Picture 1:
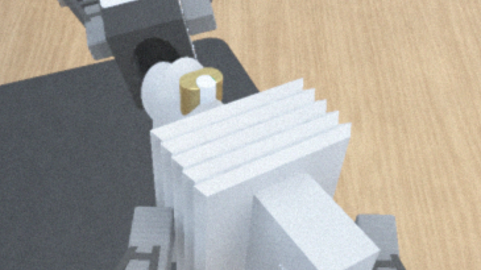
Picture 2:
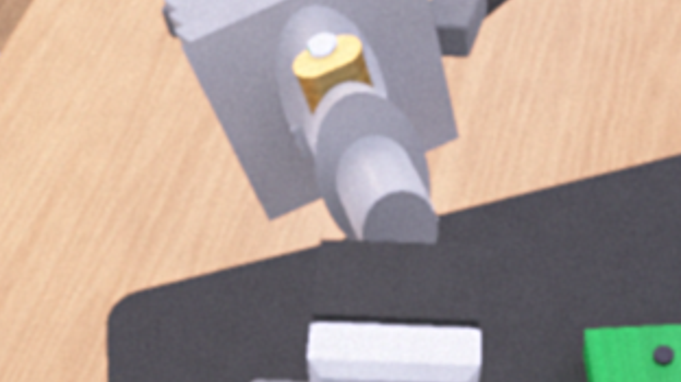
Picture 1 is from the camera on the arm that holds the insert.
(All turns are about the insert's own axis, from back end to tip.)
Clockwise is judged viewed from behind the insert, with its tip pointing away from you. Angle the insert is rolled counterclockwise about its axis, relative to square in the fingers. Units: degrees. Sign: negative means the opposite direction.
-5
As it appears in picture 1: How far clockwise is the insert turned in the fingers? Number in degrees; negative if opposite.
+5
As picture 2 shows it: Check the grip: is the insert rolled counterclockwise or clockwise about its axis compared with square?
counterclockwise
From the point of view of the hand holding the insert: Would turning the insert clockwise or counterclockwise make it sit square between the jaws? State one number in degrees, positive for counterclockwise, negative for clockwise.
+5
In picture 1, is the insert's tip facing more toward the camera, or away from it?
away
